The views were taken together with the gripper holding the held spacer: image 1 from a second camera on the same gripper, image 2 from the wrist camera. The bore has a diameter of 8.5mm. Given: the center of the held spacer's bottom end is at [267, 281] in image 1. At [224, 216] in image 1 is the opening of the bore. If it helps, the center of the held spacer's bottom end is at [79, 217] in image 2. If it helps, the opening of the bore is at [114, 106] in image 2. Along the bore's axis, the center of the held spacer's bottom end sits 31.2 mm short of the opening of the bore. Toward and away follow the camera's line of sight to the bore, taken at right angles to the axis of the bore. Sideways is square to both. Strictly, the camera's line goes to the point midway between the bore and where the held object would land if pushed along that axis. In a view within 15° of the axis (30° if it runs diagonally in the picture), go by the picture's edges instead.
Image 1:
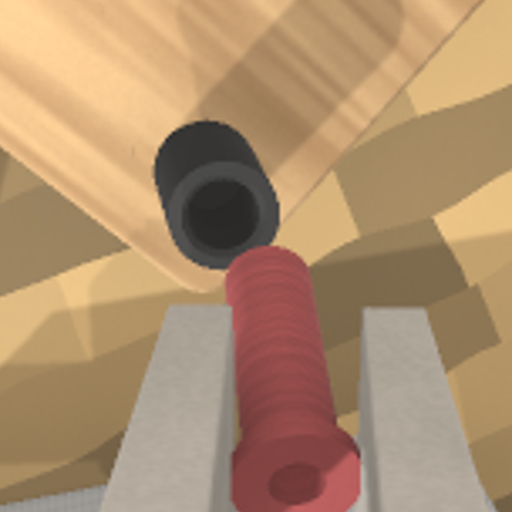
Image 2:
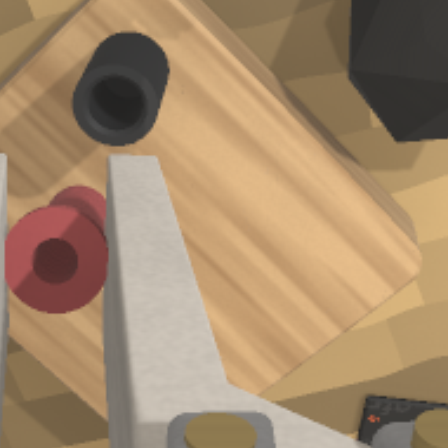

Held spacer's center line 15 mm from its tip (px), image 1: [282, 384]
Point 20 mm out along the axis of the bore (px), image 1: [249, 278]
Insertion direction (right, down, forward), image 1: [-0.21, -0.45, 0.87]
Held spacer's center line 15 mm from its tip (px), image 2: [67, 239]
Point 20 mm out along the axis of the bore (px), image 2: [94, 156]
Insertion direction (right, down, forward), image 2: [0.15, -0.46, 0.87]
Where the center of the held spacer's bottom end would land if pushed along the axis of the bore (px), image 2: [113, 129]
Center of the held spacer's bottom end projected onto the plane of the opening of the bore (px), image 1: [224, 184]
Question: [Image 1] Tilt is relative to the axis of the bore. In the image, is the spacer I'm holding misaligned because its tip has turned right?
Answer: Yes
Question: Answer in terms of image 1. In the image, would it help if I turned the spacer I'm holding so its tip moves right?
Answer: No
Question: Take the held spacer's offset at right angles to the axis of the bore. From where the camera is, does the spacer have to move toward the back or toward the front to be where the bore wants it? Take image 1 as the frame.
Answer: back
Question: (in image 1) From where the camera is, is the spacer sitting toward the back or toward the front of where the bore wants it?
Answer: front
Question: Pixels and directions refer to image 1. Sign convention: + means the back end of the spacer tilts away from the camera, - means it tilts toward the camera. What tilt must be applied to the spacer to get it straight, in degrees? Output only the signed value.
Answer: -14
